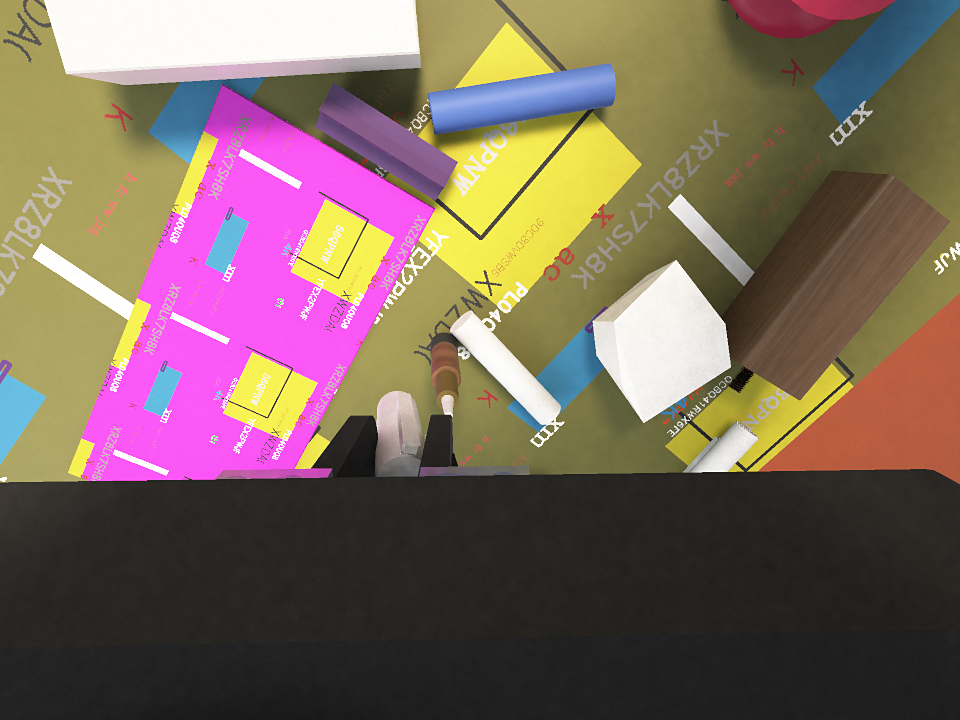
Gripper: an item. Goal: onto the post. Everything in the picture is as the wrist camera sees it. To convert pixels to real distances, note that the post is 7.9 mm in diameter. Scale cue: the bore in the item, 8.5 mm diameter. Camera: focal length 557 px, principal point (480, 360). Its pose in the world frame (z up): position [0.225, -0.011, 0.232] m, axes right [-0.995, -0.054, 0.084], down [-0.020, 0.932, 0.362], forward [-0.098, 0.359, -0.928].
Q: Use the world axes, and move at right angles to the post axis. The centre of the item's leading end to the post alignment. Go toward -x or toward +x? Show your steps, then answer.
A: Move to the right ≈ 15.2 mm, along [-1.00, 0.00, 0.00]
Move further from the camera ≈ 2.2 mm, along [0.00, 1.00, 0.00]
x: 15.2 × -1.0 + 2.2 × 0.0 = -15.2 mm
=> -x

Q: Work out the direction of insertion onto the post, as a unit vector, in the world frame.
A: [0.00, 0.00, -1.00]

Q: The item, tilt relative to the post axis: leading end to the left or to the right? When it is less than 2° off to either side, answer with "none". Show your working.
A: Leading end at (397, 409)
50 mm back along its center line: (403, 474)
If it were straight, that would be at (384, 516)
The difference has a component of 18.5 px to the right
At about 4.87 px/mm, that's 18.5 / 4.87 = 3.8 mm
Its back end leans asin(3.8 / 50) = 4° that way, so its leading end points to the left
=> left

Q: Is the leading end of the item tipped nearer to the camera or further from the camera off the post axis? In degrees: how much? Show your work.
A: Leading end at (397, 409)
50 mm back along its center line: (403, 474)
If it were straight, that would be at (384, 516)
The difference has a component of 38.9 px nearer to the camera
At about 4.07 px/mm, that's 38.9 / 4.07 = 9.6 mm
Its back end leans asin(9.6 / 50) = 11° that way, so its leading end points further from the camera
=> 11° further

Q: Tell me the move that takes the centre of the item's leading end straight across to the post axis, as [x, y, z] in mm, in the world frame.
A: [-15.2, 2.3, 0.0]

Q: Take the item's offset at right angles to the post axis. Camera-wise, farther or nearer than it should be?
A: Nearer

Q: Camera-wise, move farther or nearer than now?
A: Farther

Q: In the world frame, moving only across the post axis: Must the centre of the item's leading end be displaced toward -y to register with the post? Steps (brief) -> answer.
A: Move to the right ≈ 15.2 mm, along [-1.00, 0.00, 0.00]
Move further from the camera ≈ 2.2 mm, along [0.00, 1.00, 0.00]
y: 15.2 × 0.0 + 2.2 × 1.0 = 2.2 mm
=> no

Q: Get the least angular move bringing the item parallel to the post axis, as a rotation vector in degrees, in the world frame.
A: [-11, 4, 0]
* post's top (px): (448, 415)
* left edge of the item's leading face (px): (377, 409)
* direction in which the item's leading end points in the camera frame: [-0.17, -0.18, 0.97]
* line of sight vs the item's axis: 15°
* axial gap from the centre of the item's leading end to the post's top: 1.2 mm
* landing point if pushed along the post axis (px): (397, 407)
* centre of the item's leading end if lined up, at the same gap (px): (448, 417)
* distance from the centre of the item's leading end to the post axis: 15.3 mm
